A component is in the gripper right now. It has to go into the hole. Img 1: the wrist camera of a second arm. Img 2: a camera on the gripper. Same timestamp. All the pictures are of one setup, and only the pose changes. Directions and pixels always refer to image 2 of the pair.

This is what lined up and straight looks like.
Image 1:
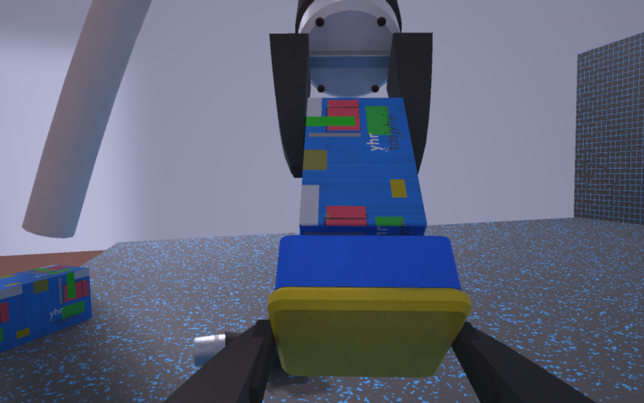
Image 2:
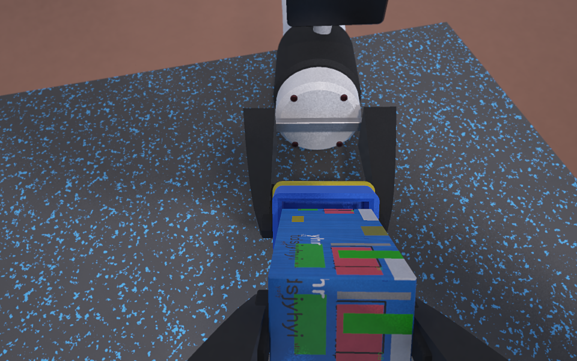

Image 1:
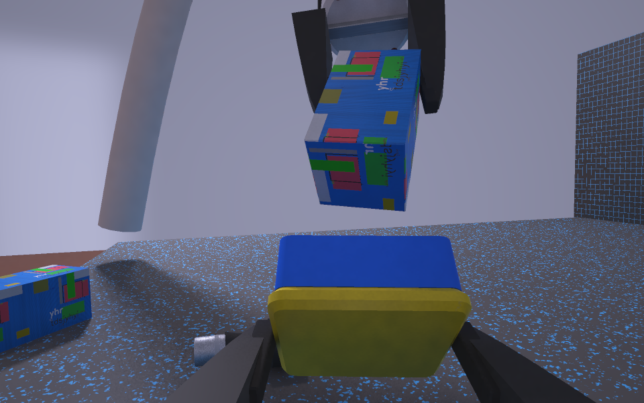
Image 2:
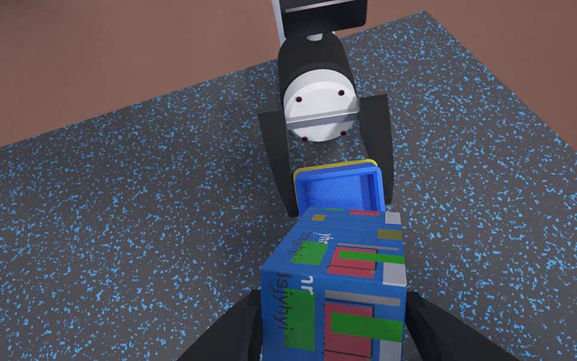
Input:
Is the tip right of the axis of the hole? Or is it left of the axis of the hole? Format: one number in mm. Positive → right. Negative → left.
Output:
-2
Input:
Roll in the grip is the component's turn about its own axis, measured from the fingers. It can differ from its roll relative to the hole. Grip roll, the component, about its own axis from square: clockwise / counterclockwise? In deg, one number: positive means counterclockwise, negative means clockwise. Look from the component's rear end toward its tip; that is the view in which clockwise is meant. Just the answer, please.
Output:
0
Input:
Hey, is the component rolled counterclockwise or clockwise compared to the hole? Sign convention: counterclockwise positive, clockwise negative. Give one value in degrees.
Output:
-8
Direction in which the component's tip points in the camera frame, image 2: [0.26, -0.19, 0.95]
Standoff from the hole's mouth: 53 mm

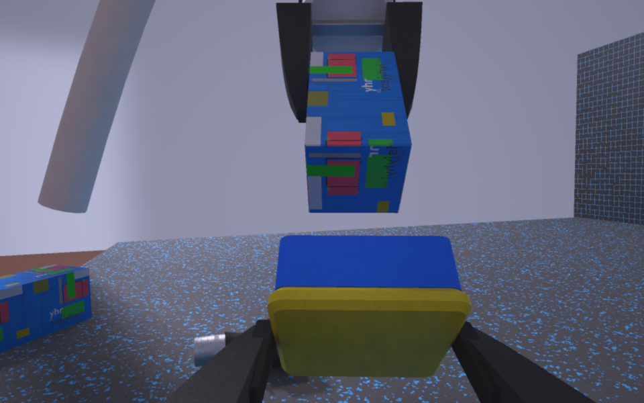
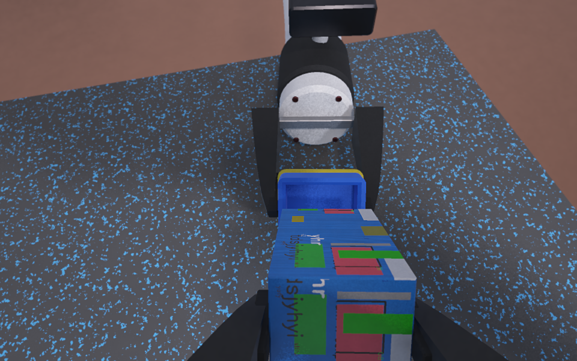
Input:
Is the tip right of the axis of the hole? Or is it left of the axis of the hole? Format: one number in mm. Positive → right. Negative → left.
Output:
0
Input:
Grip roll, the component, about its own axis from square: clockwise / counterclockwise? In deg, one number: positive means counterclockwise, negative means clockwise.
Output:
0
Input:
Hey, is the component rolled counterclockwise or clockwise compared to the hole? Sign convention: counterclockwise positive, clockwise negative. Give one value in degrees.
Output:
0
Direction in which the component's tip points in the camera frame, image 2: [0.04, -0.20, 0.98]
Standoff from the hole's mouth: 47 mm

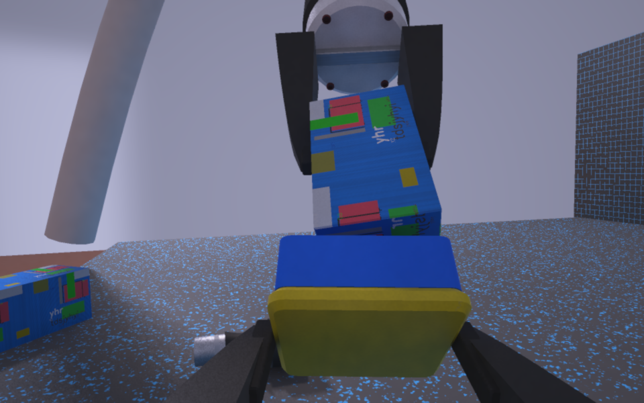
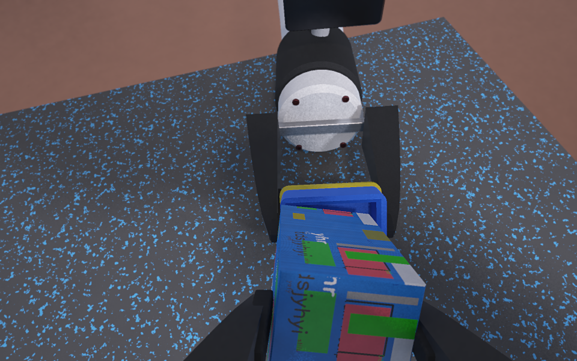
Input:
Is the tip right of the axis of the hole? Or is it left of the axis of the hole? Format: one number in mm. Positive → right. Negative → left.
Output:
-8
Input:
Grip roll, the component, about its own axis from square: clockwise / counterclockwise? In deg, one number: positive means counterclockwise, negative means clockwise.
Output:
-7
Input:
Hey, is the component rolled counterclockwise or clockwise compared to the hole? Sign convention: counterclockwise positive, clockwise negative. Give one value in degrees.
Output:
-10
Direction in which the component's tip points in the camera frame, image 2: [-0.02, -0.20, 0.98]
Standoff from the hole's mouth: 9 mm

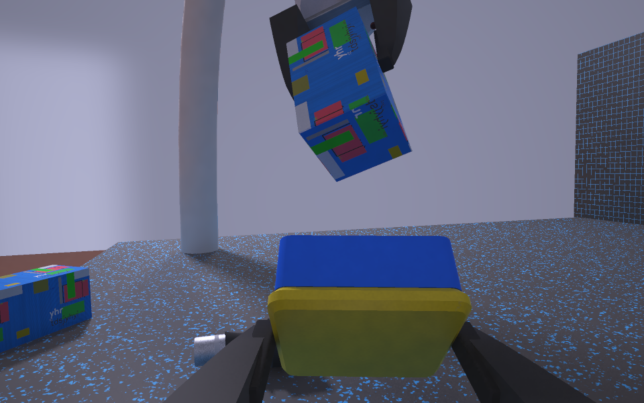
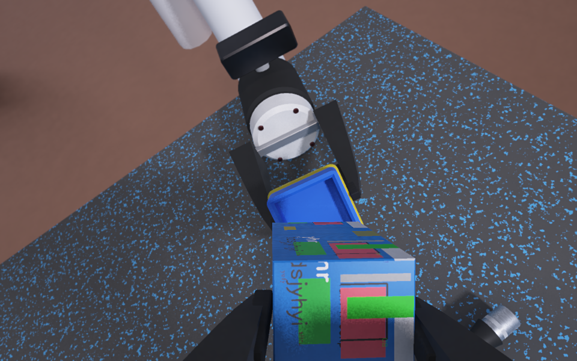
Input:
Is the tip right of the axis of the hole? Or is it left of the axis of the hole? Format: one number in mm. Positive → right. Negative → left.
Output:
-2
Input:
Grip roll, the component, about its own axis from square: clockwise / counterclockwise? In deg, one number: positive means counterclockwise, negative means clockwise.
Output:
0
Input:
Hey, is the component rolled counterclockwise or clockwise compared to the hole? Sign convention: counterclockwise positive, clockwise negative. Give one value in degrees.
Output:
-25
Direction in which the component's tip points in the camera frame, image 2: [-0.05, -0.04, 1.00]
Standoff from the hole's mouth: 73 mm
